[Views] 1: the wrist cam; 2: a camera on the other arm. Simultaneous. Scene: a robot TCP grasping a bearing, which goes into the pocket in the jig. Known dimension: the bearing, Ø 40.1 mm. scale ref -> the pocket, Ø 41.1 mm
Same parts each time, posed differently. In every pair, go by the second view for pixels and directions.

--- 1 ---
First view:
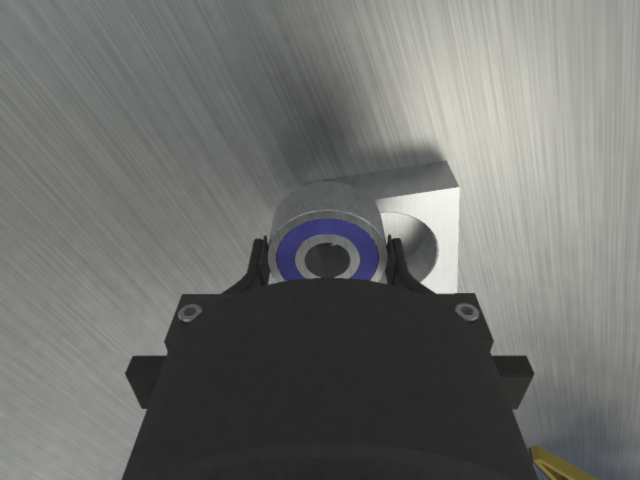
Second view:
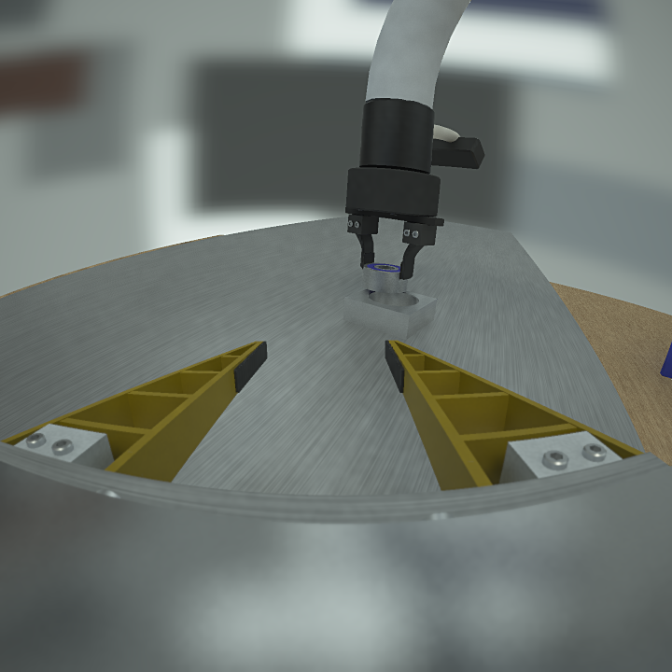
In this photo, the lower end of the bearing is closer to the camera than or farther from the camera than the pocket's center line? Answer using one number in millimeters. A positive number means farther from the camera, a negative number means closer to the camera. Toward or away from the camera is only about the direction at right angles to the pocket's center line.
24.6
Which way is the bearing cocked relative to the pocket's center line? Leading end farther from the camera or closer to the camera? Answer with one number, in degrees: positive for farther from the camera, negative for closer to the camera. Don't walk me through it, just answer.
-1

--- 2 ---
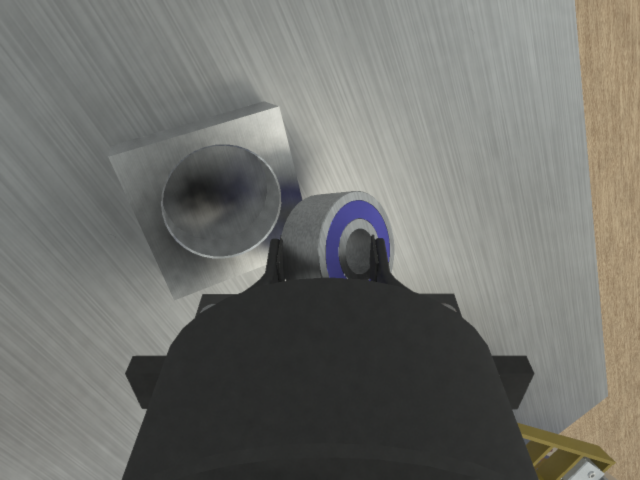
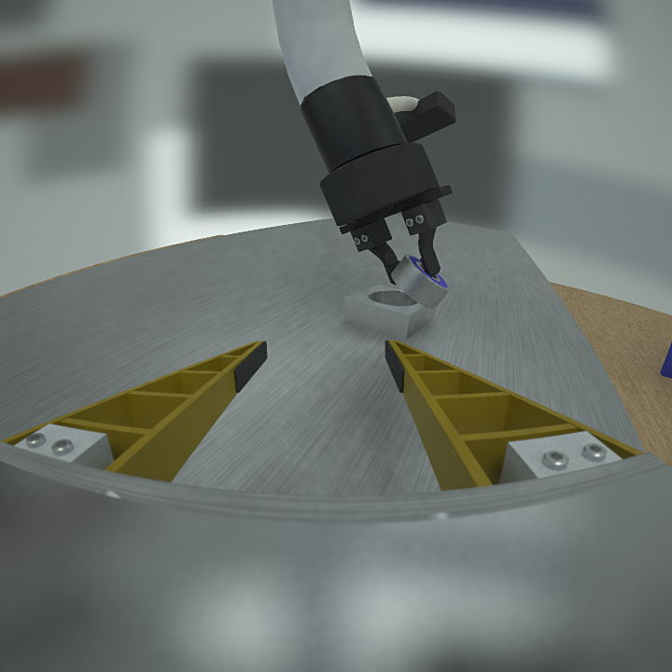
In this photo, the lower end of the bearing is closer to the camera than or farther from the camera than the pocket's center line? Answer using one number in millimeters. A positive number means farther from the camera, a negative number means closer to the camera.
-31.4
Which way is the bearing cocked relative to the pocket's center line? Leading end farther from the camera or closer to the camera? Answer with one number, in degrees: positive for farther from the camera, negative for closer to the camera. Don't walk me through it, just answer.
3
